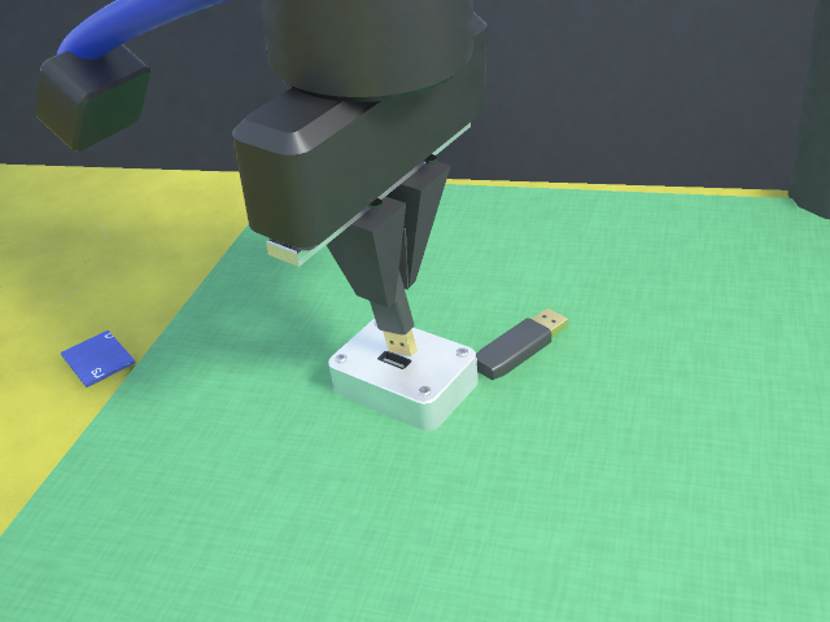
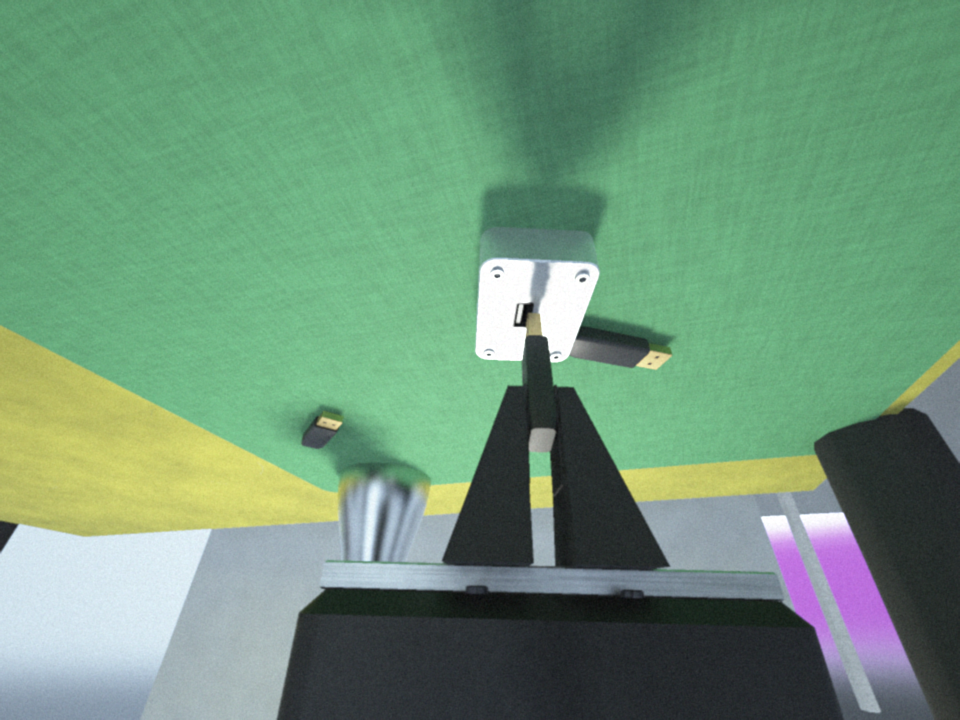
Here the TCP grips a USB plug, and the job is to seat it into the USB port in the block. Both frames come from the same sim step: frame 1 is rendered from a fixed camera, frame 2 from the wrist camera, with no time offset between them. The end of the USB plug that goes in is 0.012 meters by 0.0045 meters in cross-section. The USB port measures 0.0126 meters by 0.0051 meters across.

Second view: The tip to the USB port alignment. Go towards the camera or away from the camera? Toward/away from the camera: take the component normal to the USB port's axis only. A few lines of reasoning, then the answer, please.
The second view: tip at (532, 325), USB port at (522, 315)
The first view: tip at (403, 351), USB port at (394, 359)
Let g be the gap along the axis, d the offset away from the second view's camera, and s the offset to the right in the second view
s ≈ 3.4 mm
In the second view it looks 3.7 mm out along the axis: 0.76 g + 0.66 d - 0.01 s = 3.7
In the first view it looks 2.9 mm out along the axis: 0.77 g - 0.33 d + 0.54 s = 2.9
Solving: g = 2.5 mm, d = 2.7 mm
Answer: towards

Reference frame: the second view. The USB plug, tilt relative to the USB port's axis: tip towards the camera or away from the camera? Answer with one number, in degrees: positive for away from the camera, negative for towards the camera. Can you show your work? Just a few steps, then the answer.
If it were straight, the USB plug would be seen about 51° from end-on
It's seen about 43° from end-on
Its rear end leans 51 - 43 = 8° towards the camera, so its tip points away from the camera
Answer: +8

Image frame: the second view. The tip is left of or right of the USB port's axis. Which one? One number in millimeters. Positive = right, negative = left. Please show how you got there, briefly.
Tip at (532, 325), USB port at (522, 315)
Gap along the axis ≈ 2.6 mm
Pushed straight in, it lands at (532, 319)
Its miss has a component of 9.7 px right
Scale that way ≈ 2.83 px/mm
Offset = 9.7 / 2.83 = 3.4 mm
Answer: +3.4
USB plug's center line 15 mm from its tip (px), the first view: (394, 321)
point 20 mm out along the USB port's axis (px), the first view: (388, 321)
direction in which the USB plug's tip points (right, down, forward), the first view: [0.23, 0.81, 0.54]
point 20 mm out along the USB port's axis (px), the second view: (524, 362)
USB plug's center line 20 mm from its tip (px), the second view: (535, 367)
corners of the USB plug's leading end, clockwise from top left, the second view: (527, 312), (541, 312), (536, 337), (524, 337)
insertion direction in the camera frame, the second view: [0.02, -0.82, 0.57]
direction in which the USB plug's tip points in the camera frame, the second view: [0.04, -0.74, 0.68]
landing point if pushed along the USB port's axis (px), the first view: (404, 356)

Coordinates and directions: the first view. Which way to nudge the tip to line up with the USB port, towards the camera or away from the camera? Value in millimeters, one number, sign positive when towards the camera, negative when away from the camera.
+1.5
